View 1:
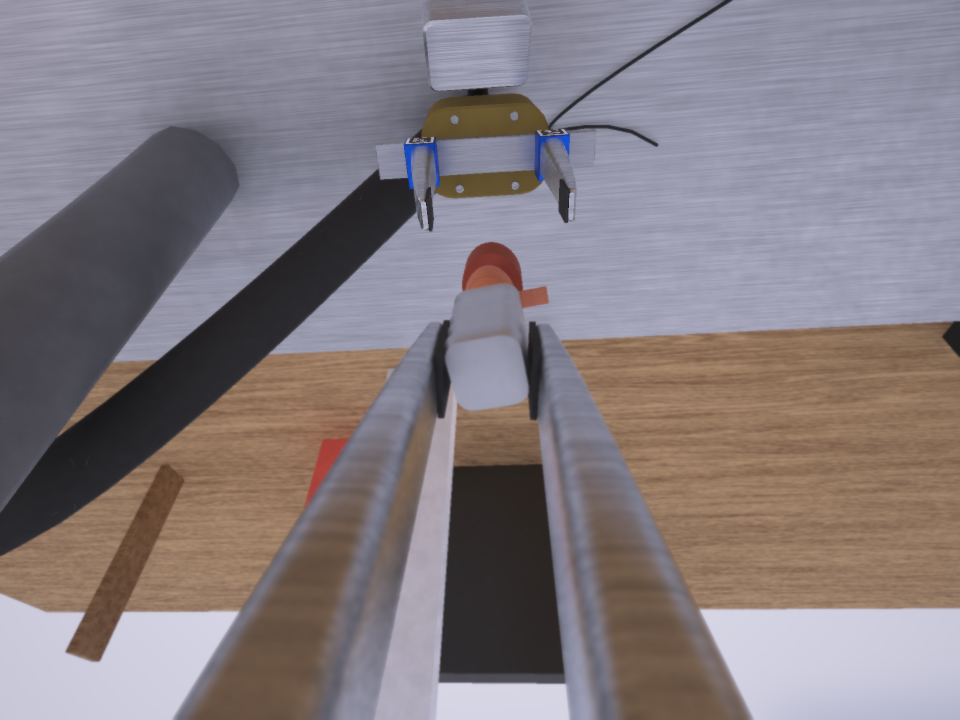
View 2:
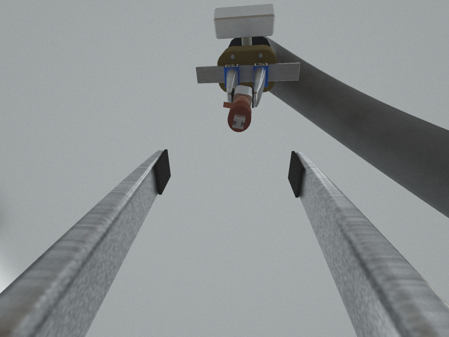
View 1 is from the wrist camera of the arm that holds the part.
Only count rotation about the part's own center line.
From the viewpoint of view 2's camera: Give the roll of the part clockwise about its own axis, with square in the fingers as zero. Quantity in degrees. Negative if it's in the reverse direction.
12

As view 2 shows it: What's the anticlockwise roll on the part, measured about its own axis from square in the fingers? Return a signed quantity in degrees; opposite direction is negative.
-12

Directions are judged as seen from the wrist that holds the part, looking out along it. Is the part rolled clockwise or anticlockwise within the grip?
anticlockwise

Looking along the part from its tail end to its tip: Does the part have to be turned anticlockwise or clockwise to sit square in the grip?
clockwise
